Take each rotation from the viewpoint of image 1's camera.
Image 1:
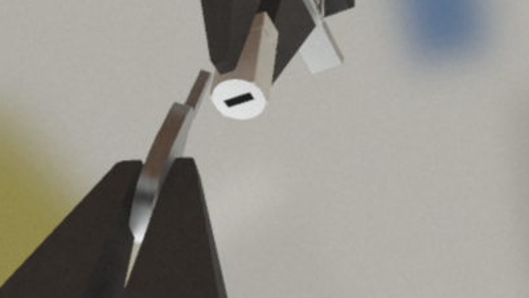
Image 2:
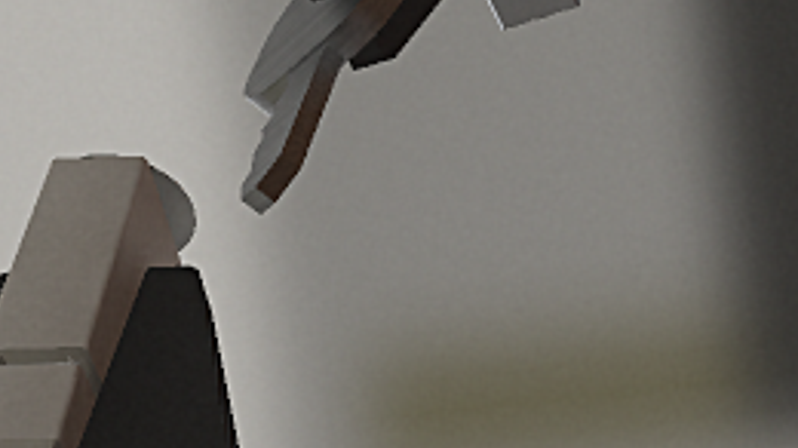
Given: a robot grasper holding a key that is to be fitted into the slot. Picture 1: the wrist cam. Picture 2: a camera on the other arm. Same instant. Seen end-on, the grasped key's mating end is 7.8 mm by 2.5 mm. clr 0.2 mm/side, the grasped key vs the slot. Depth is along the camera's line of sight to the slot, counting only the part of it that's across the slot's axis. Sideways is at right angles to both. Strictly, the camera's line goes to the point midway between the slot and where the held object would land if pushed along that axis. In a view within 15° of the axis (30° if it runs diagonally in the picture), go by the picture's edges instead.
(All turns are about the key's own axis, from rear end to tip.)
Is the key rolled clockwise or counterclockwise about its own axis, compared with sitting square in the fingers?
Clockwise

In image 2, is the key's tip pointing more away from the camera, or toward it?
Toward

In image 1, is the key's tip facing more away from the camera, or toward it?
Away

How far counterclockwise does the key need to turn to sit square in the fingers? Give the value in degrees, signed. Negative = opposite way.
24
